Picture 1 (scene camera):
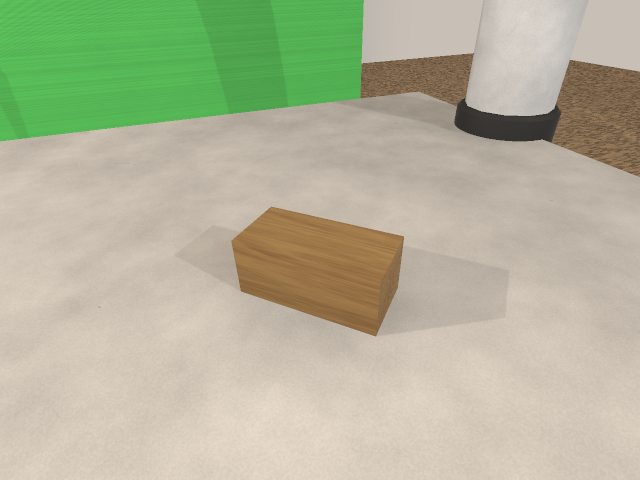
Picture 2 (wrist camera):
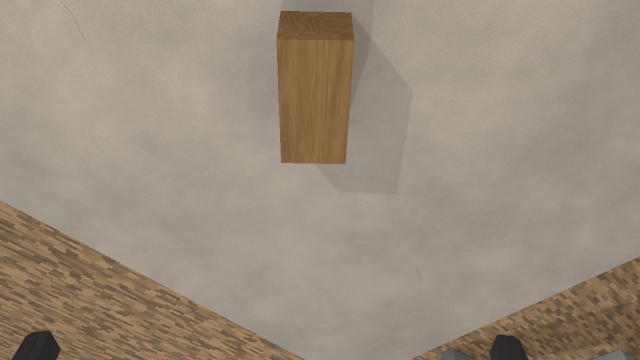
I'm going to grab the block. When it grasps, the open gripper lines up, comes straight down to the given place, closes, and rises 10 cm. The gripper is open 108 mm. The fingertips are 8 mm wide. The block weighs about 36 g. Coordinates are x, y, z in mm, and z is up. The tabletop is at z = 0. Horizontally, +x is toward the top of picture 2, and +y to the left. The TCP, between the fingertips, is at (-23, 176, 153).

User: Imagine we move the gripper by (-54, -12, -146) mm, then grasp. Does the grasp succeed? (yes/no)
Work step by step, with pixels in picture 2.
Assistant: Open fingertips: (221, 149) and (422, 152)
Their height above the table: 8 mm
Way in: clear.
Between the pads: nothing. They close 4 mm to the side of it.
Answer: no

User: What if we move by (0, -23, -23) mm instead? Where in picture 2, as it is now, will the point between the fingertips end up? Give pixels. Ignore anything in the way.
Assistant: (362, 266)

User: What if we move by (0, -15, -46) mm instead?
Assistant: (331, 209)

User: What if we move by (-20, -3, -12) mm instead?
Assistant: (291, 341)

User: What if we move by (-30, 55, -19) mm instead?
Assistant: (110, 338)

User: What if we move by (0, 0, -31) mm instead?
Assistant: (282, 246)

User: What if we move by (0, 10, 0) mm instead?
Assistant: (233, 340)
